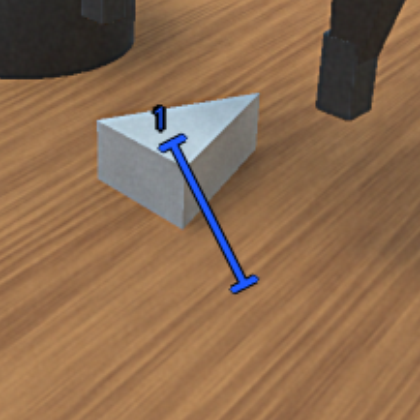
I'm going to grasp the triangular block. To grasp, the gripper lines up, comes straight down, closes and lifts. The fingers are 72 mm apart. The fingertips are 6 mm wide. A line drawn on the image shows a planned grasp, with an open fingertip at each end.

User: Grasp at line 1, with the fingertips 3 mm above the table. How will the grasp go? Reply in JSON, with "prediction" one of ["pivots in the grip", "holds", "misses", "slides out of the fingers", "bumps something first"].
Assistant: {"prediction": "holds"}
